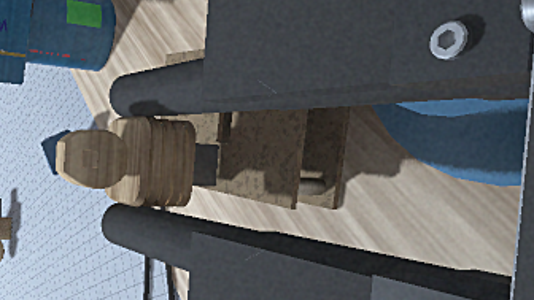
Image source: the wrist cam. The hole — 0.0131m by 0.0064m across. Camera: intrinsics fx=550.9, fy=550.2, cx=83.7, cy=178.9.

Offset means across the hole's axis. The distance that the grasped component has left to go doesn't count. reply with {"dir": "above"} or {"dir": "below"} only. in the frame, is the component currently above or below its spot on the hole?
{"dir": "below"}
